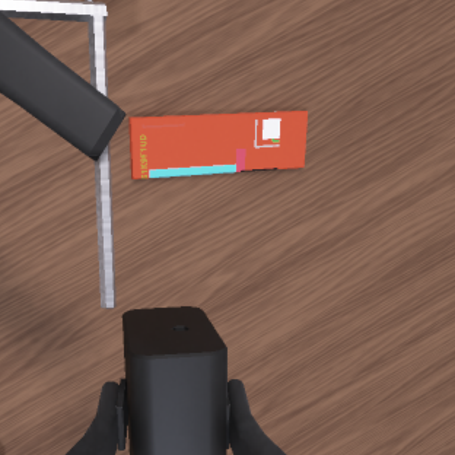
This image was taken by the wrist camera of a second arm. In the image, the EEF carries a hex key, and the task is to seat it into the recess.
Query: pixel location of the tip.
(108, 307)
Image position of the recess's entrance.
(180, 328)
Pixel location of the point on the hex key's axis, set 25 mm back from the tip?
(103, 187)
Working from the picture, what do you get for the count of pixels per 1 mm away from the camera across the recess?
1.2
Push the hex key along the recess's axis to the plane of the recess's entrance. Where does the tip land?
(110, 331)
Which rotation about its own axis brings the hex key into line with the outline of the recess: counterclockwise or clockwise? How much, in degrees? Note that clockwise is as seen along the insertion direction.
Can't tell exactly from this view: somewhere between 34 deg clockwise and 9 deg counterclockwise. I'd look again from closer, or from another side.
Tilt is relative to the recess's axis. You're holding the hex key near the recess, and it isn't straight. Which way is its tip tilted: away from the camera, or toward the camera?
toward
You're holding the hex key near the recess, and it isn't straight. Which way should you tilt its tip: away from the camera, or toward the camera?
away
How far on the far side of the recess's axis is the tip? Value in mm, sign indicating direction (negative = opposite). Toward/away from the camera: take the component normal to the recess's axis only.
-0.1
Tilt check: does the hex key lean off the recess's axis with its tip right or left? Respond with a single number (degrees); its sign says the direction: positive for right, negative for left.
-1
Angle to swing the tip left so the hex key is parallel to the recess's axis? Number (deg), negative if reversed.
-1
